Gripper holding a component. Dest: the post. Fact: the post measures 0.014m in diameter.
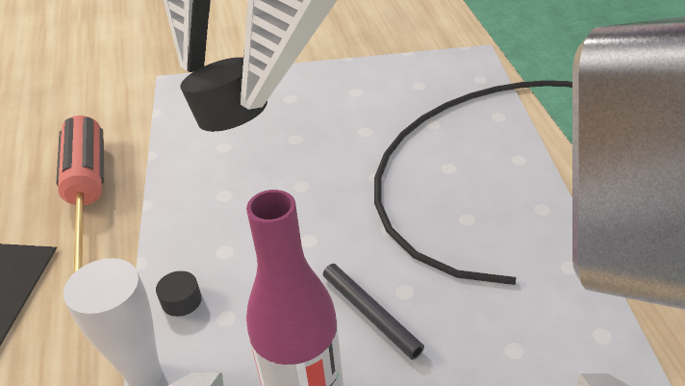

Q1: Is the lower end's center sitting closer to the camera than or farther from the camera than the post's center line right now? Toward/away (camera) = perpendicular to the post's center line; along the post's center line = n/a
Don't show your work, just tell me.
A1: Farther

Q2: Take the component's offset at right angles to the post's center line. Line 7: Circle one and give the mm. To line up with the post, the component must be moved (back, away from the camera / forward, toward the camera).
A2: Forward, toward the camera, 1.6 mm

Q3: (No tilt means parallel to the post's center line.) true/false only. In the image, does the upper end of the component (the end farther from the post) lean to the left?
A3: true

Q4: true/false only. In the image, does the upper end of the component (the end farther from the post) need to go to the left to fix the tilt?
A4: false

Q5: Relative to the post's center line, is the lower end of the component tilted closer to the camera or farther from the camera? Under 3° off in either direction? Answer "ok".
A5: Closer

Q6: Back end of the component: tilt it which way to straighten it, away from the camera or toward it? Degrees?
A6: Toward the camera, 12.9°

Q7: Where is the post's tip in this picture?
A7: [271, 205]

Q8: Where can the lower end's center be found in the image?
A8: [233, 113]

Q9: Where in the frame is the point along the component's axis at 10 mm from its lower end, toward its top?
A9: [217, 77]

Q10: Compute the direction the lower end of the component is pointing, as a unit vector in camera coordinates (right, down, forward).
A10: [0.23, 0.79, 0.57]

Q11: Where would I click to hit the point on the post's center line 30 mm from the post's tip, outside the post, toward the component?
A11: [255, 121]

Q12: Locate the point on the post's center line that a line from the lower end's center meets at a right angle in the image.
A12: [254, 113]
